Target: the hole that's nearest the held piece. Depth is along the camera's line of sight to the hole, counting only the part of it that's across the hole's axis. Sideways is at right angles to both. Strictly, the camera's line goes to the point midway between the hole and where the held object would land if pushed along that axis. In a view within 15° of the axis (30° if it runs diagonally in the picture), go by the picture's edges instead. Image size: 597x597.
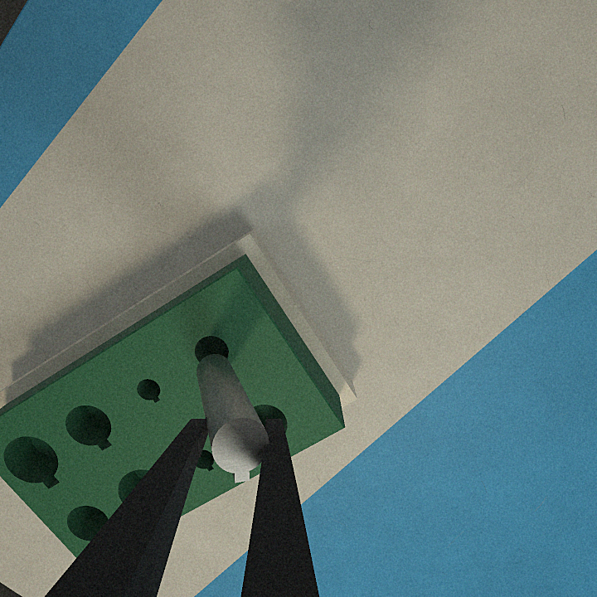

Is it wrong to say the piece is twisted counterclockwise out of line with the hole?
Yes
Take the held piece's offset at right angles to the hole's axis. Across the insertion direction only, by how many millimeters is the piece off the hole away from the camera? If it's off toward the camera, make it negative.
+3.8 mm
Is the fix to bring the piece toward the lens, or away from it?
Toward the lens, 3.8 mm.
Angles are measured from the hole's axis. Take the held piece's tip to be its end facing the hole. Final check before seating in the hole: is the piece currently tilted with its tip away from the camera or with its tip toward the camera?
It is tilted with its tip 16° away from the camera.
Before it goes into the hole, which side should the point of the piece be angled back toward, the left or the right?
It should be angled back toward the right.
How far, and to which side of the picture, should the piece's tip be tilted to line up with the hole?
10° to the right
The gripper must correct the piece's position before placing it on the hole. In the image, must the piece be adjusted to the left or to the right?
To the left
